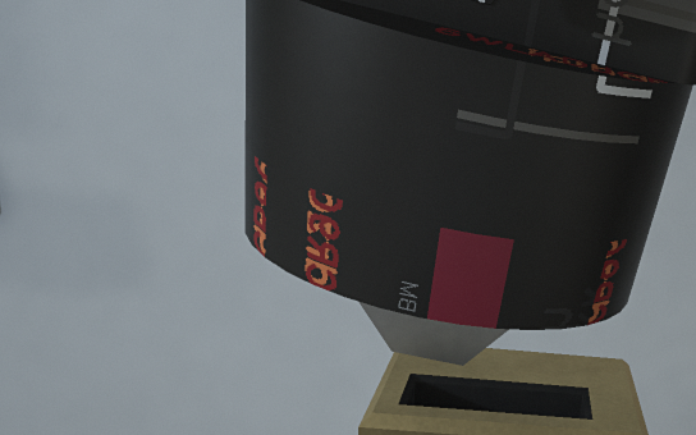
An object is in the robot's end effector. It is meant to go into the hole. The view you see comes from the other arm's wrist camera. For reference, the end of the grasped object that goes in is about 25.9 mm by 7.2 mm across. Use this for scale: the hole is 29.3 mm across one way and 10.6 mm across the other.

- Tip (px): [429, 353]
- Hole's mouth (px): [498, 395]
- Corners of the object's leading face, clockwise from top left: [395, 341], [465, 355], [463, 365], [391, 351]
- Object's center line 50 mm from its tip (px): [479, 29]
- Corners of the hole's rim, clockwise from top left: [415, 376], [582, 389], [586, 416], [405, 402]
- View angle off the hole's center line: 65 degrees
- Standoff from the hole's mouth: 6.5 mm
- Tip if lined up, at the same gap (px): [500, 360]
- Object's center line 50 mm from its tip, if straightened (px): [440, 18]

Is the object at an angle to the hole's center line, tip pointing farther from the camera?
Yes

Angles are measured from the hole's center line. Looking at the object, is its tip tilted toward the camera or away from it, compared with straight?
away

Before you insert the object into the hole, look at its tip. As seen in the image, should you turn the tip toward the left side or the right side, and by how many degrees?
The right side, 6 degrees

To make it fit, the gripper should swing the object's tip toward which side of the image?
Right

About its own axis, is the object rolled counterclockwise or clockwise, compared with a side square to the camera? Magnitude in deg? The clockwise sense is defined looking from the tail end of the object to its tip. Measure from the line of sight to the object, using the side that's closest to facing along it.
Clockwise, 5 degrees
